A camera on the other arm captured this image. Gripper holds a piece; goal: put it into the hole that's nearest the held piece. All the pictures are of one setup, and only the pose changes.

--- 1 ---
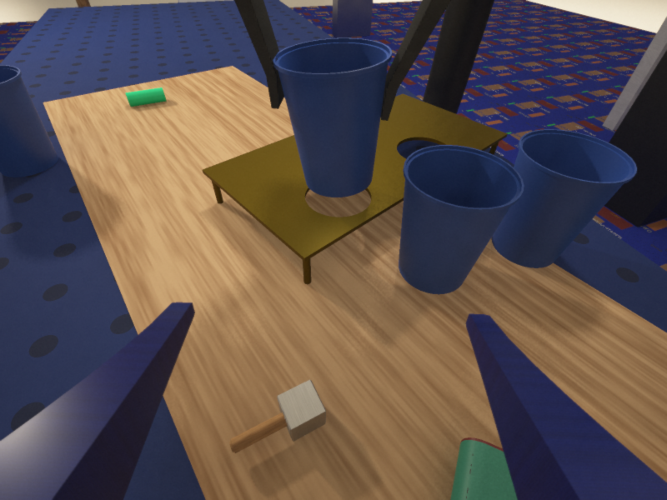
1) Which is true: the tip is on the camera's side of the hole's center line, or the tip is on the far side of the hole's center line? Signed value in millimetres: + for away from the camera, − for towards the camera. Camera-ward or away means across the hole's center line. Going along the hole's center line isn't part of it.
-0.4
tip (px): [338, 177]
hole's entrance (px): [338, 195]

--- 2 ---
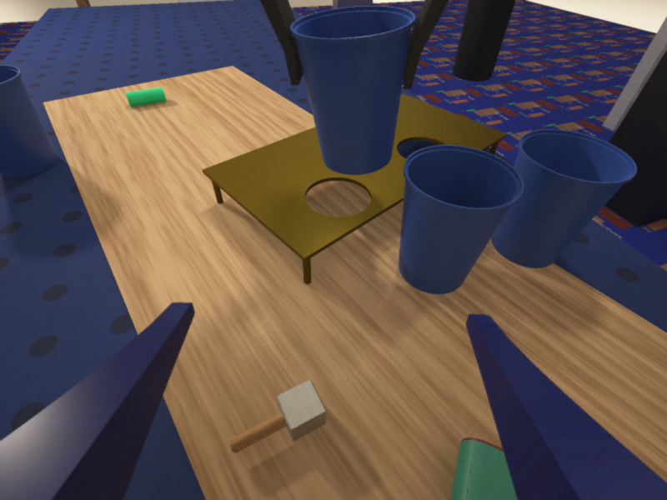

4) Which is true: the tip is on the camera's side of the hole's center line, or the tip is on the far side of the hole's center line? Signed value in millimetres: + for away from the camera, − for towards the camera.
3.8
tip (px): [357, 155]
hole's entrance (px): [338, 195]
